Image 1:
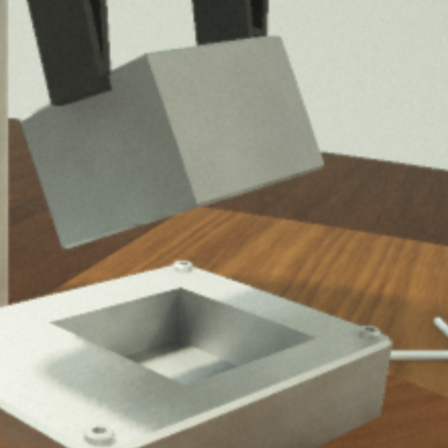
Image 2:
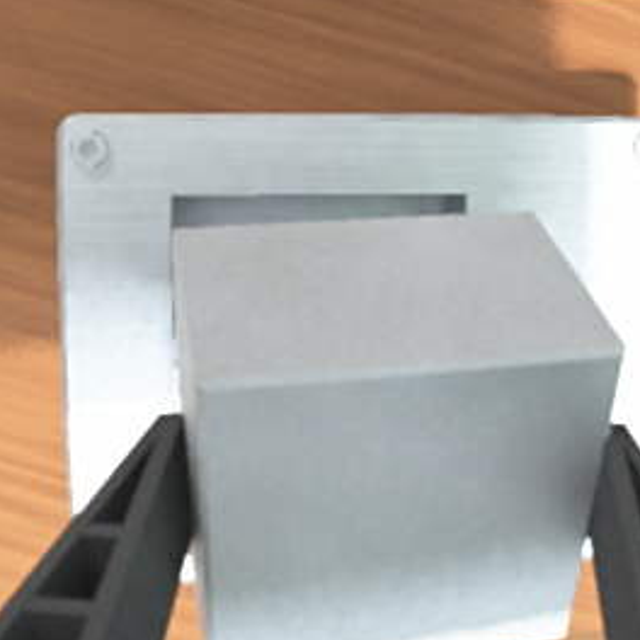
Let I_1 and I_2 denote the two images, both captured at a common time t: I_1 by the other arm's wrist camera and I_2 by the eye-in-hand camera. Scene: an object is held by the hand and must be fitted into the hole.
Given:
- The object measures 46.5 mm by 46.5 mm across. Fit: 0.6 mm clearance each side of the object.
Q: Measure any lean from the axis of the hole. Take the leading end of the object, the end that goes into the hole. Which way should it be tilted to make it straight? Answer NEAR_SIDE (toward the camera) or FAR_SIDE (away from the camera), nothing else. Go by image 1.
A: FAR_SIDE
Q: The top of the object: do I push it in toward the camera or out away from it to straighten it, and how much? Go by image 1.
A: In toward the camera, 13.4 degrees
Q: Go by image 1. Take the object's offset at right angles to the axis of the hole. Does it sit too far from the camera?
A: No.
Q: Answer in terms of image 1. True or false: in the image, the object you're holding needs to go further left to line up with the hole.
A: True
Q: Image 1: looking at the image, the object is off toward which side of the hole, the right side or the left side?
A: the right side
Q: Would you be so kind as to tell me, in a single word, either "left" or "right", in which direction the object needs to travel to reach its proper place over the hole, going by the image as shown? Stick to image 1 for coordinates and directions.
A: left
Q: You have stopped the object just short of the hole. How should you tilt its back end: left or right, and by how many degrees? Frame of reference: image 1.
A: Right, 20.9°
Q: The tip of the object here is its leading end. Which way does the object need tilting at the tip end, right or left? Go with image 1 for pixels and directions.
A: Left
